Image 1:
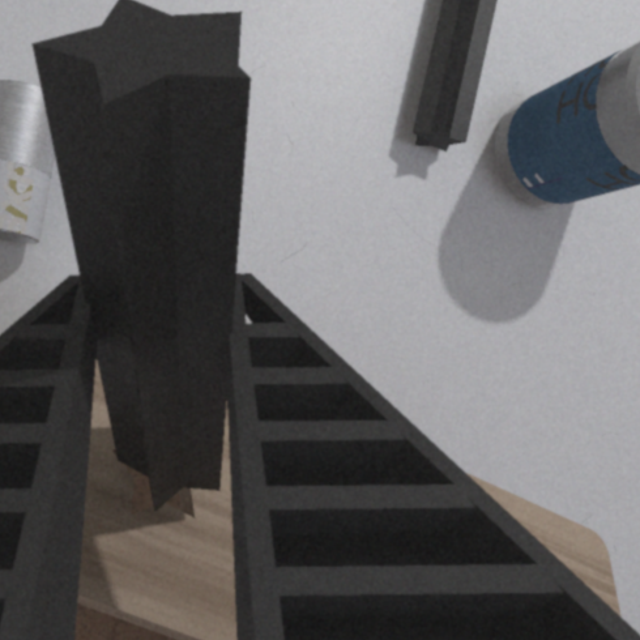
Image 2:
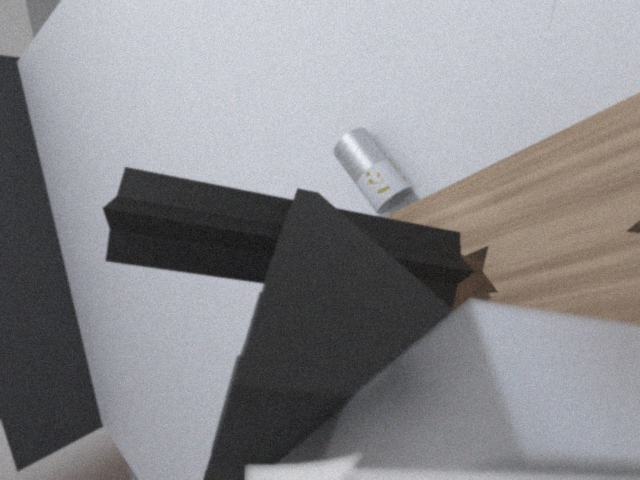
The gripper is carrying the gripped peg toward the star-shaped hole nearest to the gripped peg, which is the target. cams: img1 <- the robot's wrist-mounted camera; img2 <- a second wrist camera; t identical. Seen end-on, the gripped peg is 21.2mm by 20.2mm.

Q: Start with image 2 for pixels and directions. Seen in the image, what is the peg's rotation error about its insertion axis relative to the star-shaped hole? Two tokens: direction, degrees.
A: anticlockwise 14
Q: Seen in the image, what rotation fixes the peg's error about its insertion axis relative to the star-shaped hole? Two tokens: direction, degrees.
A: clockwise 14
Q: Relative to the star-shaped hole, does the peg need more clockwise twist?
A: Yes.
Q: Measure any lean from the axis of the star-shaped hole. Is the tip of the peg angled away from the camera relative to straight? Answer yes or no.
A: no
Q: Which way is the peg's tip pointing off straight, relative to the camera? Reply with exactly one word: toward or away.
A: toward
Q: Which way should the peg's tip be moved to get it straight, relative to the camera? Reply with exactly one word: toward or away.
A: away
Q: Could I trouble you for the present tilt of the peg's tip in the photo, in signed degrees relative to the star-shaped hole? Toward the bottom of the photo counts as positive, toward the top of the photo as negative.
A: -14°
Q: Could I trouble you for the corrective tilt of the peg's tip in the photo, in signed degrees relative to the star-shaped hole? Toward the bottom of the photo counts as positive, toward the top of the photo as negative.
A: +14°
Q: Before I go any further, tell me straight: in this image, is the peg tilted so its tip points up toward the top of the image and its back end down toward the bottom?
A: Yes
